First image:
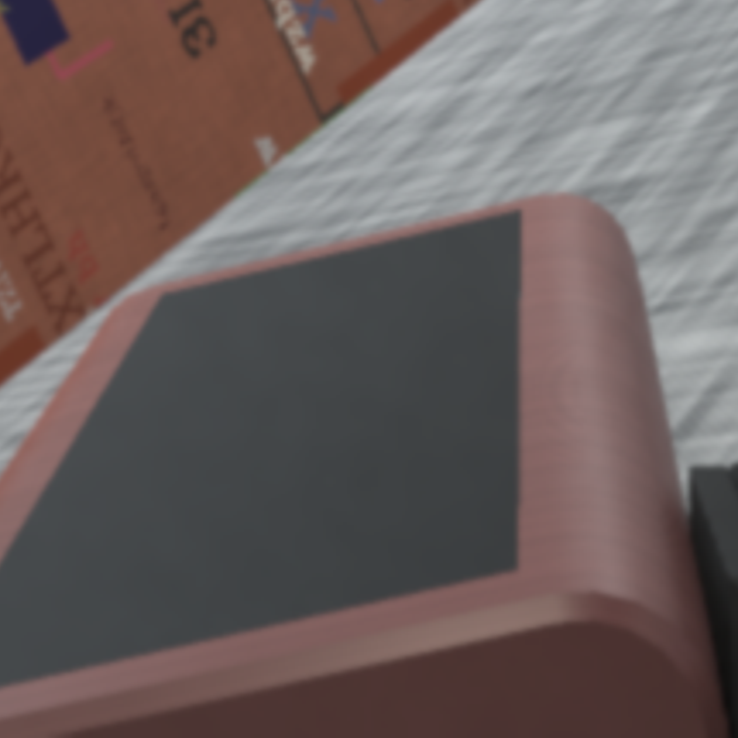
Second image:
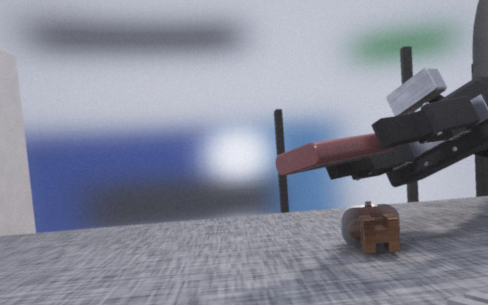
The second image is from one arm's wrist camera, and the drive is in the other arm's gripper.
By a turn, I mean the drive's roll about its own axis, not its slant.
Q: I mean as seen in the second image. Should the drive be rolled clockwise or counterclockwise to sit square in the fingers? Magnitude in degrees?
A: counterclockwise, 12 deg
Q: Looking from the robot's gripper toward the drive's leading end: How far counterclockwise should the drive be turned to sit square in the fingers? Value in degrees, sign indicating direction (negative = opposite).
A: -12
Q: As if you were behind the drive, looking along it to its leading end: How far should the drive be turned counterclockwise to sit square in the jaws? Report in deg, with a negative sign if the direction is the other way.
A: -12
